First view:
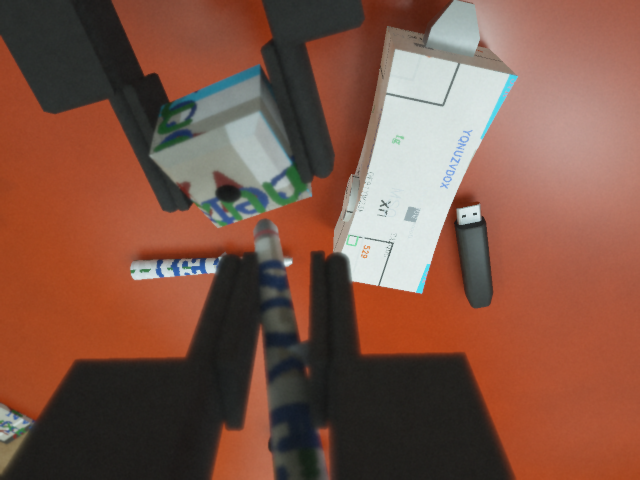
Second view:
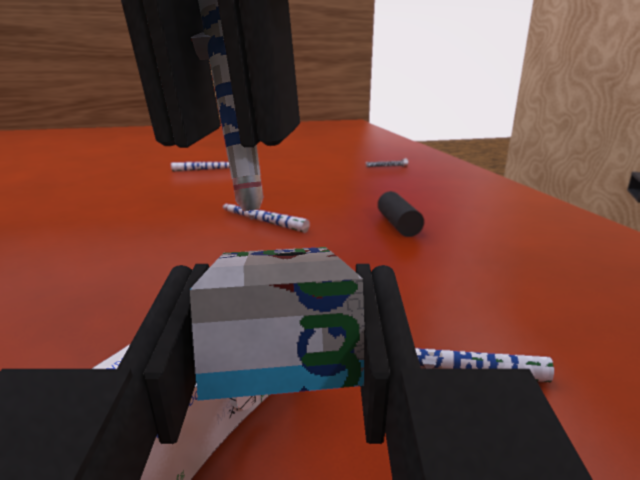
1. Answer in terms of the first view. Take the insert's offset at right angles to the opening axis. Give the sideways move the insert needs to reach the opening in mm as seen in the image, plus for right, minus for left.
-6.5 mm

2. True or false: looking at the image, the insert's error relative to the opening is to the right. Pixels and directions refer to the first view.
True

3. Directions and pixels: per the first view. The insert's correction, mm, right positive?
-6.5 mm

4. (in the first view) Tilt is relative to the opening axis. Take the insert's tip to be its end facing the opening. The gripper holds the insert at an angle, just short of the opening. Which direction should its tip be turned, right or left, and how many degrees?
Right, 6 degrees

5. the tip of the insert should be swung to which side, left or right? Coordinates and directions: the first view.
right
